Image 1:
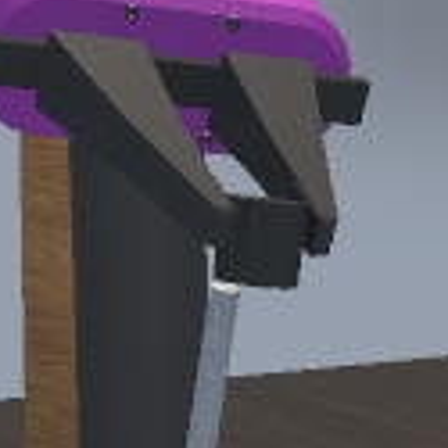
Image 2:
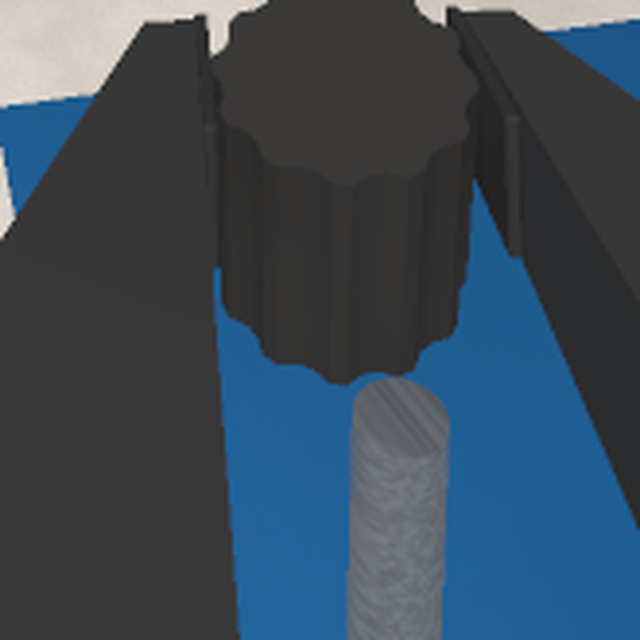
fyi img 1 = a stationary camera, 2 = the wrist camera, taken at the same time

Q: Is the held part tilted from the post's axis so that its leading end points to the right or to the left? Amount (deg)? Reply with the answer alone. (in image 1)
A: 2° right

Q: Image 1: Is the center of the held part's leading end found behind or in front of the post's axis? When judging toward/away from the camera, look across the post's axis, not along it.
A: in front

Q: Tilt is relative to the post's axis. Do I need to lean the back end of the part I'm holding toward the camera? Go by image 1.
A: Yes.

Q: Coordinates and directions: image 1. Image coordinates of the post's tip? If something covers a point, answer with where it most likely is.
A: (225, 287)

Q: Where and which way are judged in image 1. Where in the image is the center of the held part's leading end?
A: (255, 283)

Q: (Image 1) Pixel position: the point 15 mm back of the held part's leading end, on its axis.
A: (261, 230)

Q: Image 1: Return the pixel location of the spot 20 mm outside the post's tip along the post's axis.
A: (235, 220)

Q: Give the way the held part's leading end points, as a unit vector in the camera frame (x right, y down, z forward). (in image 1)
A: [-0.11, 0.96, 0.25]

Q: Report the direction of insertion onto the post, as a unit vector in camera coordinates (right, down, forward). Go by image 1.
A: [-0.14, 0.90, 0.42]

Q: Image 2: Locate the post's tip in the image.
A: (400, 417)

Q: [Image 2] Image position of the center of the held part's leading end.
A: (338, 262)

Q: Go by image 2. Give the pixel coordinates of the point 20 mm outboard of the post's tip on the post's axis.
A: (407, 218)

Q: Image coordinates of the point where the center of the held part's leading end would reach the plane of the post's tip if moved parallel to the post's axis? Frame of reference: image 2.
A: (337, 310)

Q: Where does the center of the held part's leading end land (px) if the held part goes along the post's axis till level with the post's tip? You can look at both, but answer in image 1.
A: (252, 301)
